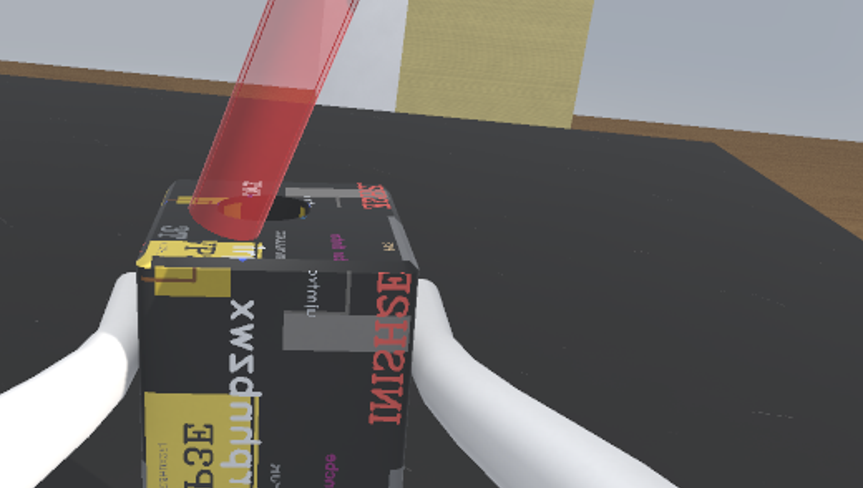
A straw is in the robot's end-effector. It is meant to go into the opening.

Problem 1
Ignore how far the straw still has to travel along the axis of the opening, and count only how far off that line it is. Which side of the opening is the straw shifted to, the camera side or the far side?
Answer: The camera side, 32.4 mm.
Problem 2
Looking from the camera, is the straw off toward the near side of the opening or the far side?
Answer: Near side
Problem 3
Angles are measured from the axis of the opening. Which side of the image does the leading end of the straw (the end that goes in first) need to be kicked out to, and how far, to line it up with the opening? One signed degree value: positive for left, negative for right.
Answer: -20°
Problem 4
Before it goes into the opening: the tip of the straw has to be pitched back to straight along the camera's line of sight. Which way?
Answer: Toward the lens
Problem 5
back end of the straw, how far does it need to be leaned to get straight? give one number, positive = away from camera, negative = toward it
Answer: +10°
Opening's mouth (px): [263, 207]
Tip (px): [224, 219]
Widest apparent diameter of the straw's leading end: 76 px
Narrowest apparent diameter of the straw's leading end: 32 px
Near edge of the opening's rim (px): [264, 221]
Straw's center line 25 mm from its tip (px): [309, 8]
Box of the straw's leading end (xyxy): [188, 199, 259, 240]
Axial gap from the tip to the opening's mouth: 7.6 mm
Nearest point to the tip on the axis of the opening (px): [264, 155]
